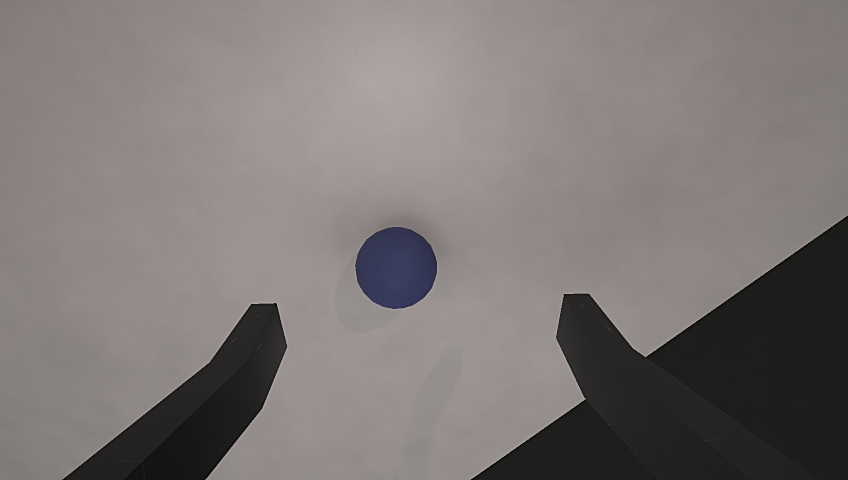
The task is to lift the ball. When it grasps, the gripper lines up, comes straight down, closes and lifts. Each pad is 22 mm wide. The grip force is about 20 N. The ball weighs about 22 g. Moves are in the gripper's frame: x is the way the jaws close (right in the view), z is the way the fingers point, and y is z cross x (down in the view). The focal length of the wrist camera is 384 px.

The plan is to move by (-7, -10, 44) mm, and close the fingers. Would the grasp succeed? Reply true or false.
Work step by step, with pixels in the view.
Open fingertips: (290, 249) and (517, 243)
Their height above the table: 25 mm
Way in: clear.
The fingers overlap it by 16 mm from their tips.
Width at the pads: 38 mm
Once gripped, the pads press on it about 20° from head-on.
Weight: about 22 g
Center of mass: (396, 267), 11 mm horizontally from the middle of where it's gripped
The pads can hold that.
Answer: true

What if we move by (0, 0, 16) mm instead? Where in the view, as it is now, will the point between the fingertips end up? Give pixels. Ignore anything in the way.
(420, 297)

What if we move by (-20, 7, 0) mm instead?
(373, 336)
